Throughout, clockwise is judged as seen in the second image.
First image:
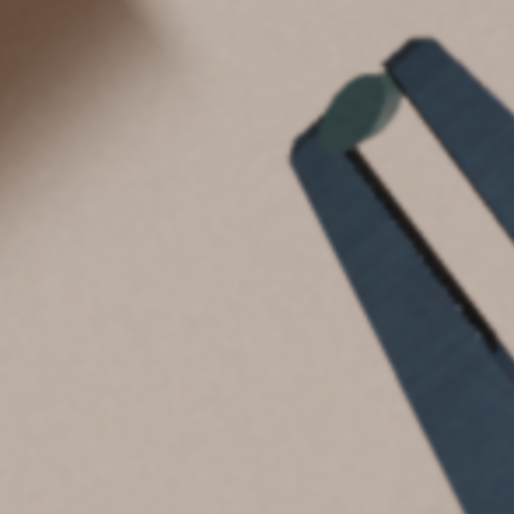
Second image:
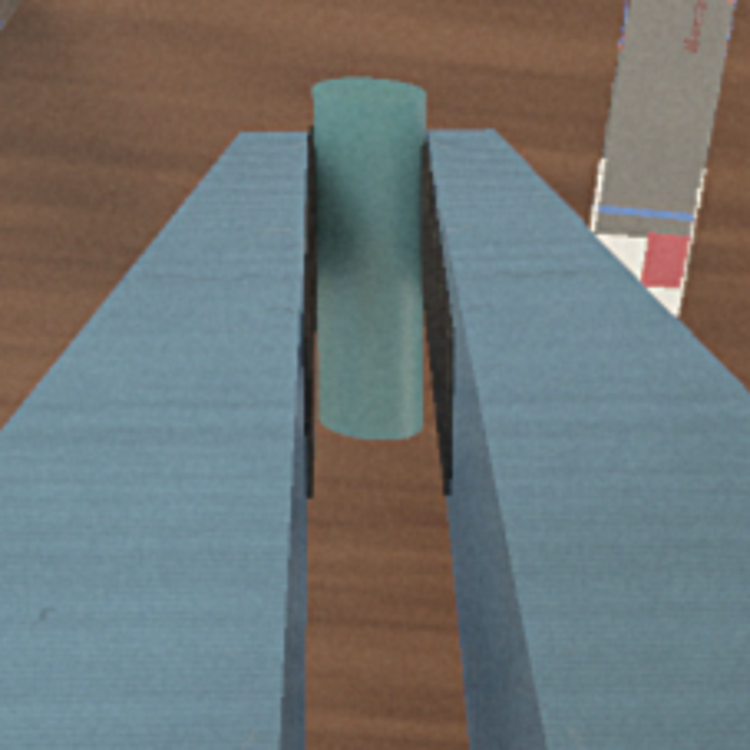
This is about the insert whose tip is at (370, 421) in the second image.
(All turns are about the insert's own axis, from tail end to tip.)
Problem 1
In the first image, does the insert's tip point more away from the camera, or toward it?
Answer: Toward
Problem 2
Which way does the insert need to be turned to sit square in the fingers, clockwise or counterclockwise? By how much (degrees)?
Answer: Counterclockwise, 14°
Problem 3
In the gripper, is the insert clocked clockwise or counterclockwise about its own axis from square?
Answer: Clockwise
